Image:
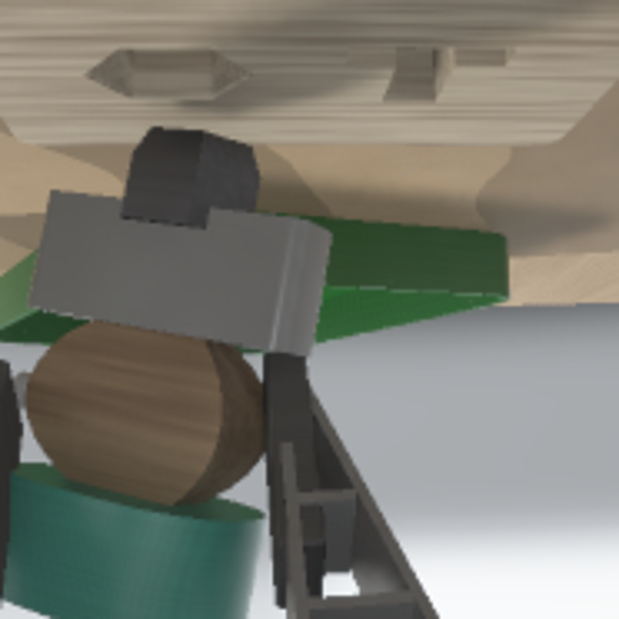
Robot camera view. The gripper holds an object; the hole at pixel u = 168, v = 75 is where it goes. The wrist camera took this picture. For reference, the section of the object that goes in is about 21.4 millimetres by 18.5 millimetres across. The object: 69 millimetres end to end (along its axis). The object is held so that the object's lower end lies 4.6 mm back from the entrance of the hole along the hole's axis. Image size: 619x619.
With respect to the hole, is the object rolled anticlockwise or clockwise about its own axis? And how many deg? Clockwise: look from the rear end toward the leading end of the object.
anticlockwise, 24 deg
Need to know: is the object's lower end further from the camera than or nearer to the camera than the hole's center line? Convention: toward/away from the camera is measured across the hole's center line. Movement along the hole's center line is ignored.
further
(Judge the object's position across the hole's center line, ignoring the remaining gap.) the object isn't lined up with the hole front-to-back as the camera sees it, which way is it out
back, away from the camera
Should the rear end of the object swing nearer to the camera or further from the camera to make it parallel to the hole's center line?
nearer
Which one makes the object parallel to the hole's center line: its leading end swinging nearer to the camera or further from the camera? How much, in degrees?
further, 5 deg
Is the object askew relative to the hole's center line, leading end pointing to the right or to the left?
right
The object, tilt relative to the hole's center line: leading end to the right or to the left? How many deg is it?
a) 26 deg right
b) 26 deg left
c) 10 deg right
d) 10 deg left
c
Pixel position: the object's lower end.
[199, 141]
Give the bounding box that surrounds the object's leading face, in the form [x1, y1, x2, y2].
[149, 126, 251, 155]
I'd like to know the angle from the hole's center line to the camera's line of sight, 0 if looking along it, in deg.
70 deg
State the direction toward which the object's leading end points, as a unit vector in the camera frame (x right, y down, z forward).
[0.18, -0.97, 0.18]
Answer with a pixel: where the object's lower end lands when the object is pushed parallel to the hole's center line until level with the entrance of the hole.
[199, 111]
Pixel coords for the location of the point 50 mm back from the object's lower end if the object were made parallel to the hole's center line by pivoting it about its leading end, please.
[197, 487]
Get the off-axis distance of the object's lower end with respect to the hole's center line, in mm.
16.4 mm
